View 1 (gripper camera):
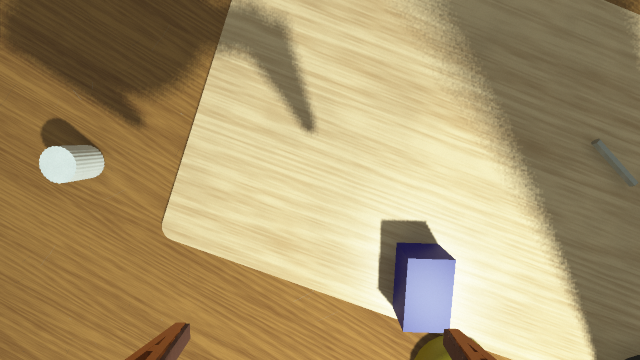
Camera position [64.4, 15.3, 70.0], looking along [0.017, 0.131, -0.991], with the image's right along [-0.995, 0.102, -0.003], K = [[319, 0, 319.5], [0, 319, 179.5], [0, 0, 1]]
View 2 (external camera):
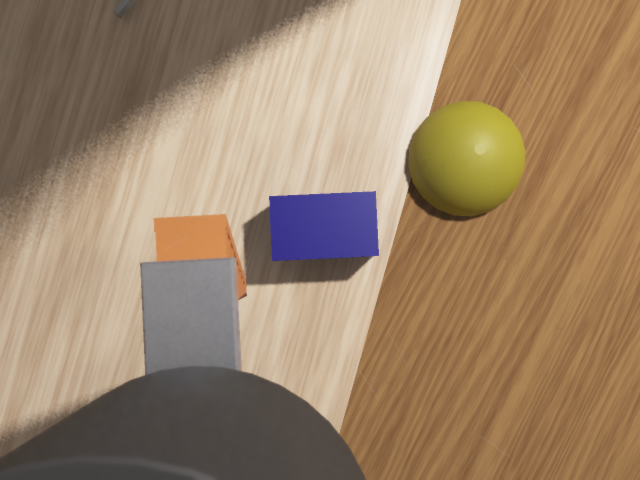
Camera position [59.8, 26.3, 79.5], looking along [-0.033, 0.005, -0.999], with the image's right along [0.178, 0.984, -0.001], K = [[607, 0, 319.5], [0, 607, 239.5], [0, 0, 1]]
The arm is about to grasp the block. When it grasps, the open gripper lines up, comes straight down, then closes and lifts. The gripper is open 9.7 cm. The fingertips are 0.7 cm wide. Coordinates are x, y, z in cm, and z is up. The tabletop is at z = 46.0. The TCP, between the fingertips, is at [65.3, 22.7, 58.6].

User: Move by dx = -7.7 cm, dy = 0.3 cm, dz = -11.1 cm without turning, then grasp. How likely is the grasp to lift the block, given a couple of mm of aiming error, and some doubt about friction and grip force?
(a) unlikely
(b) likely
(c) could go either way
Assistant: a
